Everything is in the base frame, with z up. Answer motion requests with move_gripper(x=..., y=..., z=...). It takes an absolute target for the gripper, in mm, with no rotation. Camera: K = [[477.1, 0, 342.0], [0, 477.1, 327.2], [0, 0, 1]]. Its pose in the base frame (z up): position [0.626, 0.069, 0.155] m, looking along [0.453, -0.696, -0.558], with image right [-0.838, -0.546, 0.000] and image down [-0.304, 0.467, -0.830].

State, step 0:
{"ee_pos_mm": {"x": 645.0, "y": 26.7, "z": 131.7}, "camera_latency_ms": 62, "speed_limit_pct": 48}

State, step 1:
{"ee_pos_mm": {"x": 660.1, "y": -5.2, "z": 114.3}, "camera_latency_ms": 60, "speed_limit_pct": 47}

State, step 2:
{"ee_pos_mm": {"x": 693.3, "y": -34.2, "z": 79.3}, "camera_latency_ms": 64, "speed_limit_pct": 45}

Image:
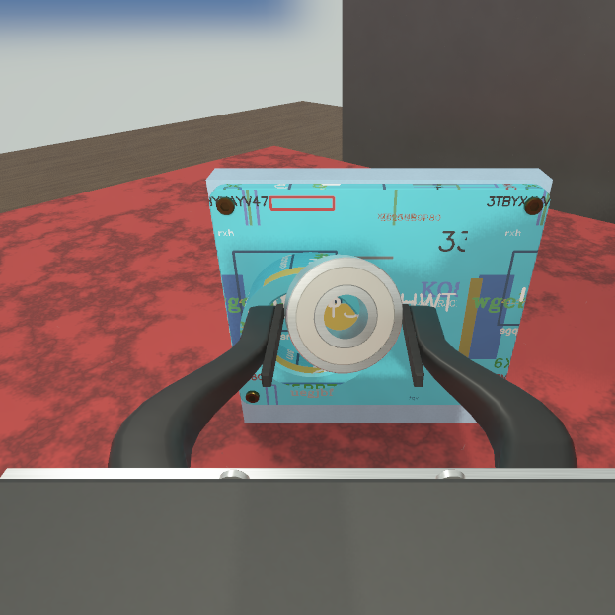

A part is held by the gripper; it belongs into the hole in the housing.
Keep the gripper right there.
move_gripper(x=693.3, y=-34.2, z=79.3)

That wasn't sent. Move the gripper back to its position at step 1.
move_gripper(x=660.1, y=-5.2, z=114.3)

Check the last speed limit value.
45%

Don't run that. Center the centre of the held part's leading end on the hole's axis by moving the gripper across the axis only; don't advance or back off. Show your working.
Now at {"x": 693.3, "y": -34.2, "z": 79.3}
Move by {"x": 8.3, "y": 5.4, "z": -14.7}
x: 693.3 + 8.3 = 701.6
y: -34.2 + 5.4 = -28.8
z: 79.3 - 14.7 = 64.6
=> move_gripper(x=701.6, y=-28.8, z=64.6)
